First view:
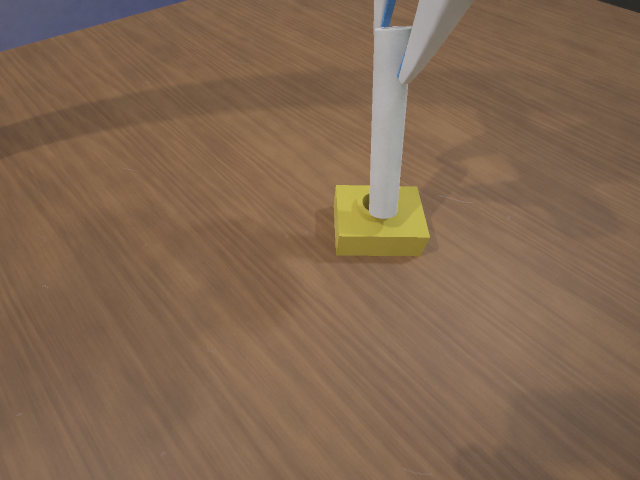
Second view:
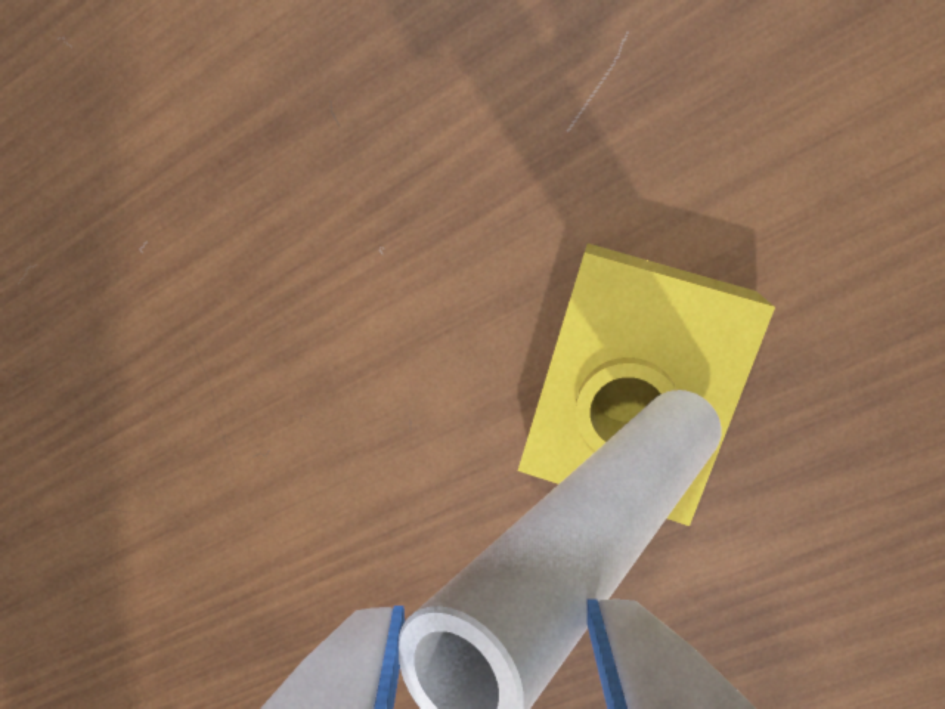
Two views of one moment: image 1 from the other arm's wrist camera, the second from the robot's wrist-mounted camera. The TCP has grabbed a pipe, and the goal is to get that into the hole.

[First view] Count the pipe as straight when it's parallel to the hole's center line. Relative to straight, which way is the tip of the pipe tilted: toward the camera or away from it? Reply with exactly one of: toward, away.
toward

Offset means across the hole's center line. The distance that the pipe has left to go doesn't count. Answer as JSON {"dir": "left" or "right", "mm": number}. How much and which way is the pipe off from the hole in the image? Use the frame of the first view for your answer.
{"dir": "right", "mm": 6.7}

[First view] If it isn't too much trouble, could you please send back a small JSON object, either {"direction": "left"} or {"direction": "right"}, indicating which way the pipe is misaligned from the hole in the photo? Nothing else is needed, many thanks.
{"direction": "right"}

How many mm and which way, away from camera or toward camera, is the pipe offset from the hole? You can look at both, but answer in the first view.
12.0 mm toward the camera.

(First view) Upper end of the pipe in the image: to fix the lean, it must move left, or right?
right
